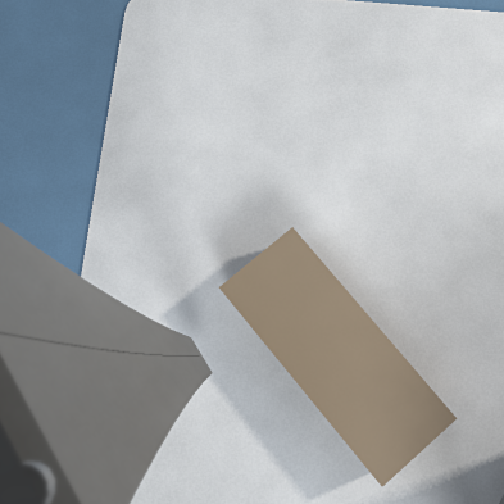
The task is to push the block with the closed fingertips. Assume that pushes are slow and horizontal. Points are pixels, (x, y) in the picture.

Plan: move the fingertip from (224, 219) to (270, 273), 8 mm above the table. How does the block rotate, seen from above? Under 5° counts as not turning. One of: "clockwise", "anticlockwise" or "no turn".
no turn
